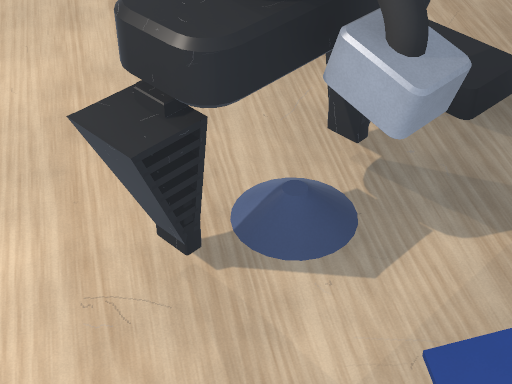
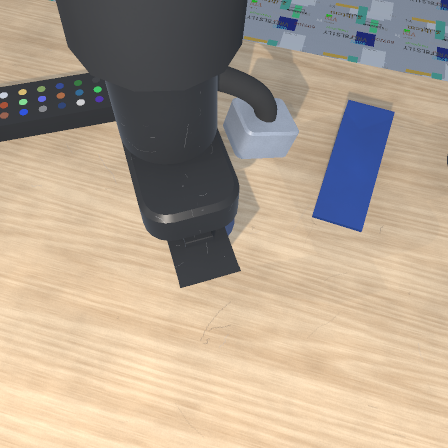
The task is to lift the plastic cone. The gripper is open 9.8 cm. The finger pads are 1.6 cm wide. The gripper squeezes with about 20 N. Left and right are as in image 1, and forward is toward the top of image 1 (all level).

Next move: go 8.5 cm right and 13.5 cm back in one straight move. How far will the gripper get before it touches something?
About 13.0 cm
